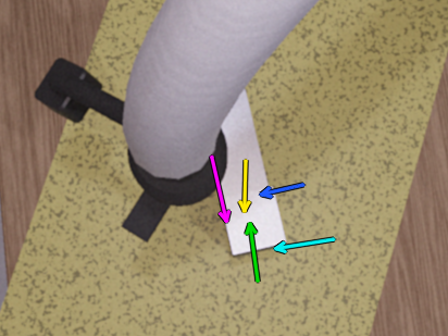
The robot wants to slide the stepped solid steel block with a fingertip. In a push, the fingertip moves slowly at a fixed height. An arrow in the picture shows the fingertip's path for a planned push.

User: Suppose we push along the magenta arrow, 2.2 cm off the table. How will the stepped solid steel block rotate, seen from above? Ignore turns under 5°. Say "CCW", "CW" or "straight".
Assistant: CCW
